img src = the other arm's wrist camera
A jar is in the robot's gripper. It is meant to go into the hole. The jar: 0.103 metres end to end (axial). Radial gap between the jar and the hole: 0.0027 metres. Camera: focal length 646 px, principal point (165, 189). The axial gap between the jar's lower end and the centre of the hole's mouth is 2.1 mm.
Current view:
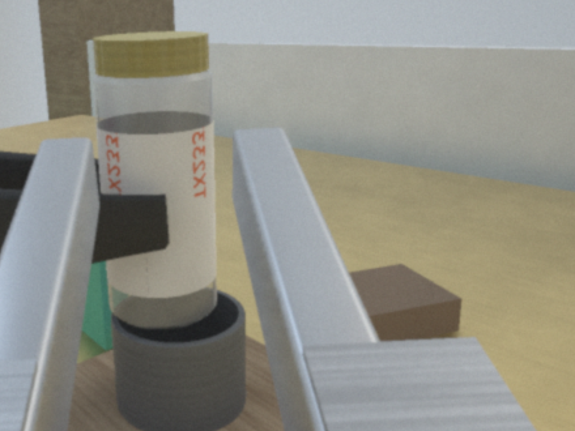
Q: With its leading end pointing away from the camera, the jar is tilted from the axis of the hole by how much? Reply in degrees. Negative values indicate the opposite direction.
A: 1
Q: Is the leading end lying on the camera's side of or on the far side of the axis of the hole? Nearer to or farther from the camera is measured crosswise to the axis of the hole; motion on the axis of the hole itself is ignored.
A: Far side
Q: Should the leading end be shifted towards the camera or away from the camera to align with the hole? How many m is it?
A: 0.0026 m towards
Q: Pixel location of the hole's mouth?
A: (177, 312)
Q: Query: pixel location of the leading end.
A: (163, 304)
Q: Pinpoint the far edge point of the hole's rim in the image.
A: (176, 286)
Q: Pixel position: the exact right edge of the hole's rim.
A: (238, 309)
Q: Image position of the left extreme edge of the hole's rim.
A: (117, 314)
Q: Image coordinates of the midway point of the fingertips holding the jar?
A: (166, 200)
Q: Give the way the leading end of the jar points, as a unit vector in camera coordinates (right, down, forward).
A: [0.04, 0.95, 0.30]
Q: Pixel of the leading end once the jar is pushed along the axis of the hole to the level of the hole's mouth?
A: (163, 309)
